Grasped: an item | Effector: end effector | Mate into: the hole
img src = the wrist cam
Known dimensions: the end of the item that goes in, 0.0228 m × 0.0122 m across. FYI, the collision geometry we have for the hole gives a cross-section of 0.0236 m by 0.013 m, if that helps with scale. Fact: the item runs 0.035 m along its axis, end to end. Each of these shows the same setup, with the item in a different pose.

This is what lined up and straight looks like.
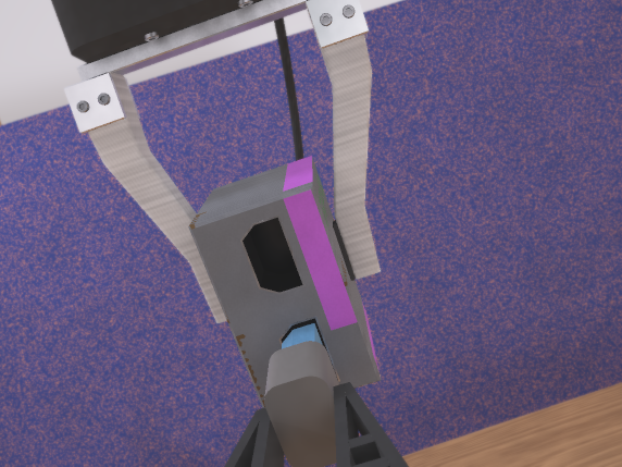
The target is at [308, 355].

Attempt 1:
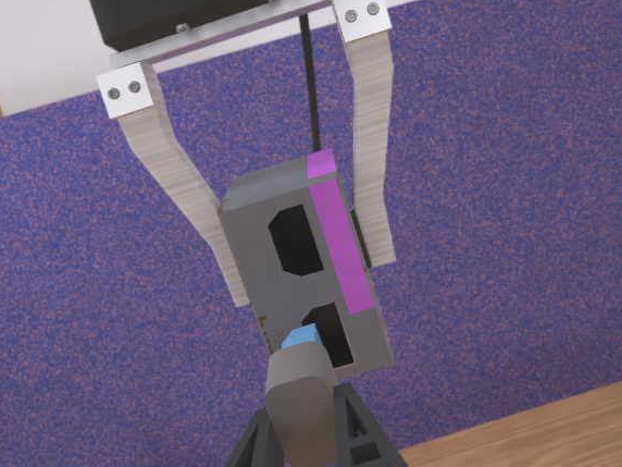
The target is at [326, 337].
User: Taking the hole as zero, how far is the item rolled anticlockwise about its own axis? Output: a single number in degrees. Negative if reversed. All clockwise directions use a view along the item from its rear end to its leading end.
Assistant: 1.5
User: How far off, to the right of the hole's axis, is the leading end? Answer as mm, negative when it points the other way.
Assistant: -6.3
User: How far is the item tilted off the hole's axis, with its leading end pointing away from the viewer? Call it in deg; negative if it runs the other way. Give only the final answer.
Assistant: 0.0
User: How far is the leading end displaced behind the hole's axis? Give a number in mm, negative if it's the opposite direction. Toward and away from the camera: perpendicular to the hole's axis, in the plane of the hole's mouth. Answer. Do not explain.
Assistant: 1.6
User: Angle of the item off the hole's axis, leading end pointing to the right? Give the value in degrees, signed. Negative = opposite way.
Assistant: 0.0

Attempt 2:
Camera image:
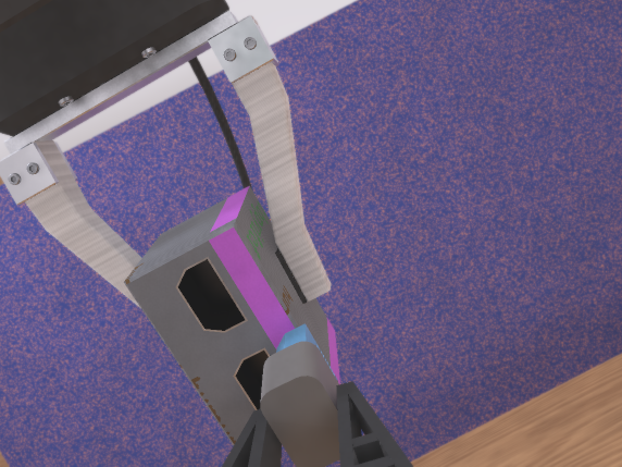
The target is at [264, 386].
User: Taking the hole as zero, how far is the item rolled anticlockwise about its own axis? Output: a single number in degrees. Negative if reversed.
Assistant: -0.9
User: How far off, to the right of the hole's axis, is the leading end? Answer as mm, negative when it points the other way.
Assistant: 12.5
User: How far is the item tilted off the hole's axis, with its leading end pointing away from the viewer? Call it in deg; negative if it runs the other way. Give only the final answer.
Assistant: 0.6
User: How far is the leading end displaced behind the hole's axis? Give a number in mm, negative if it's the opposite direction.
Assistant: -11.4
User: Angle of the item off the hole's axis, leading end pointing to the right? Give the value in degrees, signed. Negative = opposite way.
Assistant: -1.2

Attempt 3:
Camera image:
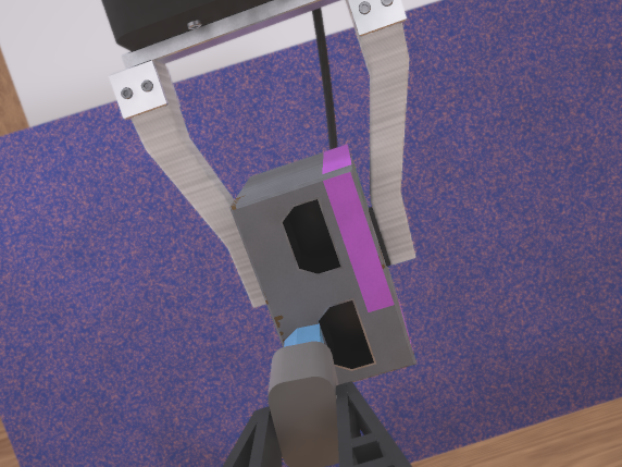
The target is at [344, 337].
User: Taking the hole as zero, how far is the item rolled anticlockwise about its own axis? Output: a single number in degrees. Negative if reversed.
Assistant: -6.8
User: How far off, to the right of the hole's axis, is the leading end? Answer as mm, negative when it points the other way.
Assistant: -11.9
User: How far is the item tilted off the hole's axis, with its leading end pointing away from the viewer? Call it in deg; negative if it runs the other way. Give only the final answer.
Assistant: -0.8
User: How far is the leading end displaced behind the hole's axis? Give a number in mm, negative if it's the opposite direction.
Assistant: 4.7
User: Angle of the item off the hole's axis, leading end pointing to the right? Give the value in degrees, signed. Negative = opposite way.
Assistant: -2.0
